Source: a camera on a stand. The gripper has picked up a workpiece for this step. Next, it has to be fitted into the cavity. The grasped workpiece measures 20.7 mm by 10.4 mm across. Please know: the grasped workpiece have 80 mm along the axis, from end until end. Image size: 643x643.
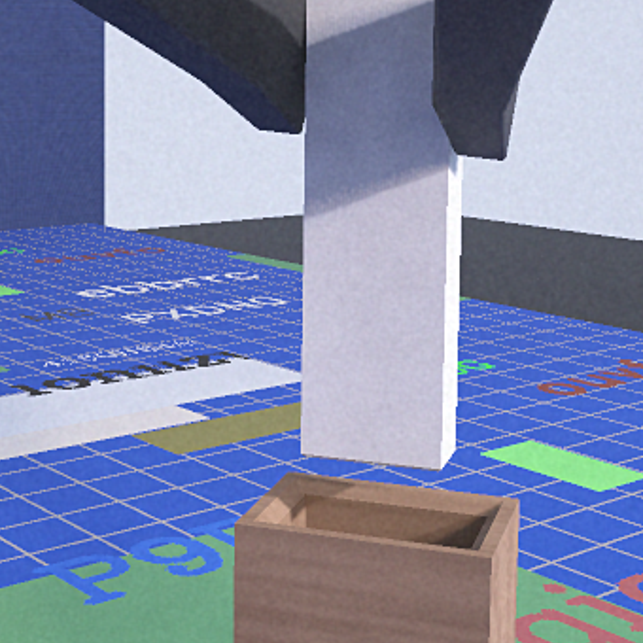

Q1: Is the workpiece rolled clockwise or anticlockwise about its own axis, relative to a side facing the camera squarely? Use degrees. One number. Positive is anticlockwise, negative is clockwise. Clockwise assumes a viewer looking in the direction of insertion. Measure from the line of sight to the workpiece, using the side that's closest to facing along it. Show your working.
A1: Across its leading end, its midline runs from (313, 447) to (445, 462)
Square to the camera, that would run from (311, 452) to (446, 457)
So it's rolled about 13° clockwise
Final answer: -13
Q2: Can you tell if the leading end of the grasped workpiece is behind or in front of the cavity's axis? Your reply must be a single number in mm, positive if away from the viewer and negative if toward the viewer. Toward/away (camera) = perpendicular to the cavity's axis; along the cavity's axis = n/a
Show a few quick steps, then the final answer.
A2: Leading end at (378, 454), cavity at (381, 510)
Gap along the axis ≈ 7.4 mm
Pushed straight in, it lands at (377, 503)
Its miss has a component of 7.0 px away from the viewer
Scale that way ≈ 2.25 px/mm
Offset = 7.0 / 2.25 = 3.1 mm
Final answer: 3.1
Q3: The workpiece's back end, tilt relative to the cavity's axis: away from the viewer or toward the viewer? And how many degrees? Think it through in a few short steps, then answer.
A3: If it were straight, the workpiece would be seen about 73° from end-on
It's seen about 73° from end-on
Its back end leans 73 - 73 = 0°
Final answer: 0°
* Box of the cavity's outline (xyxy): [270, 481, 488, 544]
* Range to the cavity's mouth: 20.8 cm
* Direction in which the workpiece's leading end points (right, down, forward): [-0.01, 0.99, 0.10]
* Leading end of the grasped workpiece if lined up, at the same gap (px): (382, 461)
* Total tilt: 0°
